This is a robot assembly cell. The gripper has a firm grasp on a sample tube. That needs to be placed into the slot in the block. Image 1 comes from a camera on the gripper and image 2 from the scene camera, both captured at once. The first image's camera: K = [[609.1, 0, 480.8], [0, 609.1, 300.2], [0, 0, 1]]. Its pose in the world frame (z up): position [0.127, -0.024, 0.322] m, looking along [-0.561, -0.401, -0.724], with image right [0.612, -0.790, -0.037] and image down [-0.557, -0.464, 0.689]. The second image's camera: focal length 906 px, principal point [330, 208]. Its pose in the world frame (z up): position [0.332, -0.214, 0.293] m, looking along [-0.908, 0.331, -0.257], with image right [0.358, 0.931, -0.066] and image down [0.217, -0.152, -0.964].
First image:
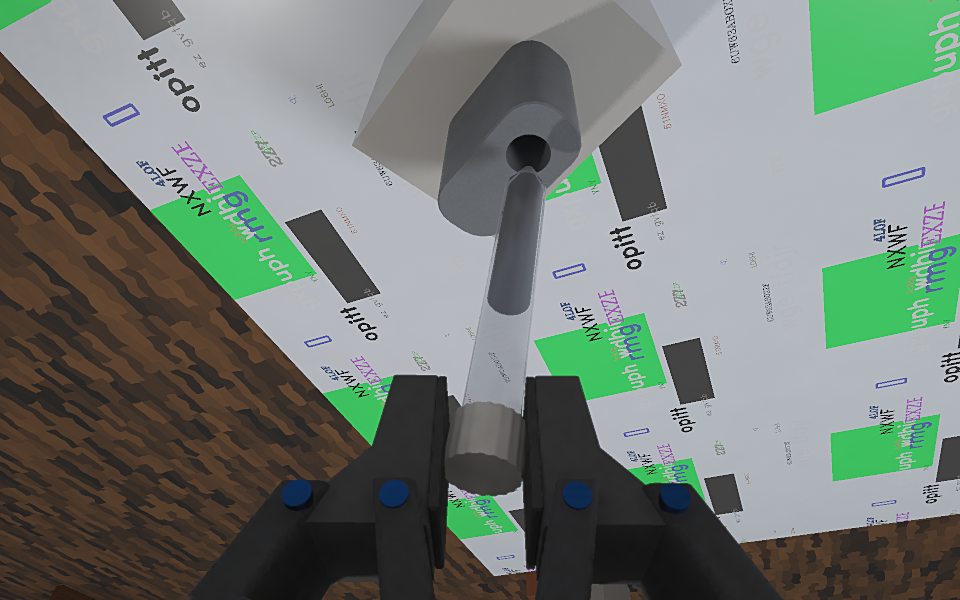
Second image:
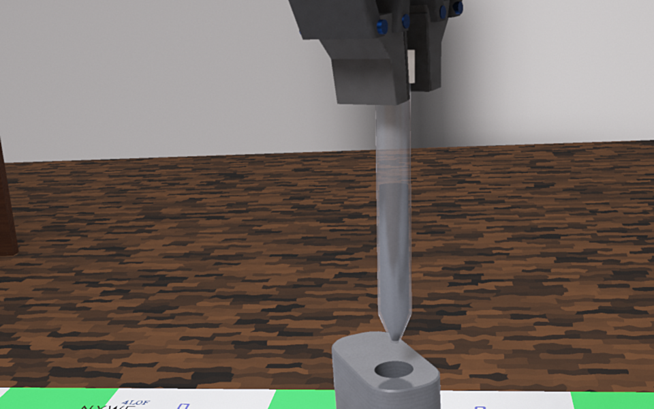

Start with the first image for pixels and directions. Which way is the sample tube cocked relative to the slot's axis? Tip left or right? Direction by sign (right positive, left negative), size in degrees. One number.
6
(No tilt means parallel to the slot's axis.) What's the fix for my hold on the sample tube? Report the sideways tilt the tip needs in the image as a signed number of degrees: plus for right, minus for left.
-6°
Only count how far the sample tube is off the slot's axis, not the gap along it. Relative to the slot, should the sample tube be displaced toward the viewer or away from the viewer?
Away from the viewer
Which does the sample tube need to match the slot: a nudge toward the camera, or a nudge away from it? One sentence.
It needs a nudge away from the camera.
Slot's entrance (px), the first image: [528, 154]
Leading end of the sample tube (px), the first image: [528, 170]
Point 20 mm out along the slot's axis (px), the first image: [529, 190]
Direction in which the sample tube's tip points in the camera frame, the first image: [0.14, -0.69, 0.71]
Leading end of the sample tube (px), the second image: [395, 342]
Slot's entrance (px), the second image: [393, 369]
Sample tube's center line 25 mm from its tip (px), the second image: [394, 274]
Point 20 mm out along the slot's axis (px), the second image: [391, 317]
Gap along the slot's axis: 10.7 mm
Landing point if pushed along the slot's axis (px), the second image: [396, 369]
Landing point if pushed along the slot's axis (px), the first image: [528, 151]
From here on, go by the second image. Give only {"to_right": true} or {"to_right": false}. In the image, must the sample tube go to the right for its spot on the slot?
{"to_right": false}
